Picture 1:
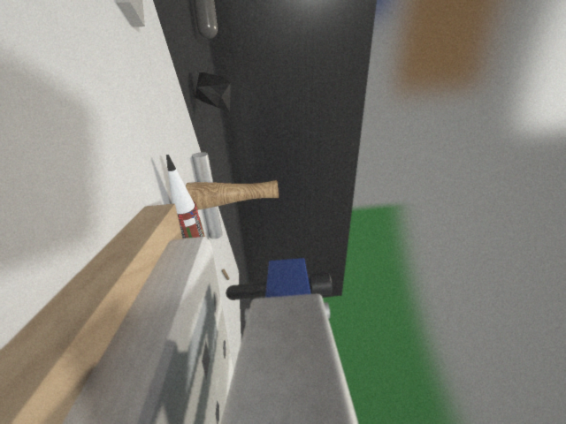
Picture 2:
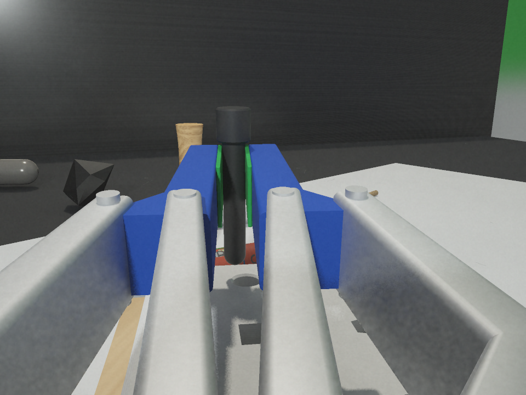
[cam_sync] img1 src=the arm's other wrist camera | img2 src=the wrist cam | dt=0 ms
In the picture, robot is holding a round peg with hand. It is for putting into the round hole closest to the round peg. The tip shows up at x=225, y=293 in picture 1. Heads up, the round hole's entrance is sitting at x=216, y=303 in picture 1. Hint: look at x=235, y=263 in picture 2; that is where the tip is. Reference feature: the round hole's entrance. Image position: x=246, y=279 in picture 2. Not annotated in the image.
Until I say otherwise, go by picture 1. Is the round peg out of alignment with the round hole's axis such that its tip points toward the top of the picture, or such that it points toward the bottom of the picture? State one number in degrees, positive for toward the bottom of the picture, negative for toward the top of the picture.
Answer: -1
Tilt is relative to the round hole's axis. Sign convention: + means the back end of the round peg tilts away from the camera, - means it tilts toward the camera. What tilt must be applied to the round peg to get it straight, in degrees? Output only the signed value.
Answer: +2
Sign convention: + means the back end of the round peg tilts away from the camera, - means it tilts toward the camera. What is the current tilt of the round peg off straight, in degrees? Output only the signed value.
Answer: -2
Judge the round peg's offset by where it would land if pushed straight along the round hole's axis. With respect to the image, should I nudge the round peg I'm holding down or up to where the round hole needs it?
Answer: down
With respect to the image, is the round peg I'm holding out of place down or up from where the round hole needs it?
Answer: up
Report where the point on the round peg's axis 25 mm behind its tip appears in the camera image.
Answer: x=276, y=288
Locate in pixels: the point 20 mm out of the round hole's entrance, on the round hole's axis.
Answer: x=256, y=298
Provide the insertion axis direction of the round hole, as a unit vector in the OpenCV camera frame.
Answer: [-0.99, 0.10, -0.08]
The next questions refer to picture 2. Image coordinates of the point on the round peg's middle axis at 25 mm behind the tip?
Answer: x=234, y=193
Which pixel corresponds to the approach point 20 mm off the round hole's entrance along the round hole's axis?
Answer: x=246, y=223
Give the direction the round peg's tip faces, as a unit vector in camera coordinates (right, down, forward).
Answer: [-0.01, 0.96, 0.29]
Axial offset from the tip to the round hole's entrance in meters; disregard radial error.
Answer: 0.0052 m
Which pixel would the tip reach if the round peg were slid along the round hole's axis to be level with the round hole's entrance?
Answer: x=235, y=278
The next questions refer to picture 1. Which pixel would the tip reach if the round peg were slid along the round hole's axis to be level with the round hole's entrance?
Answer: x=215, y=294
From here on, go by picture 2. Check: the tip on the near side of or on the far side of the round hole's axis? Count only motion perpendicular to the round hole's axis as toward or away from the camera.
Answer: far side
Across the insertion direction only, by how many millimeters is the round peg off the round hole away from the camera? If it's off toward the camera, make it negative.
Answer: +1.6 mm
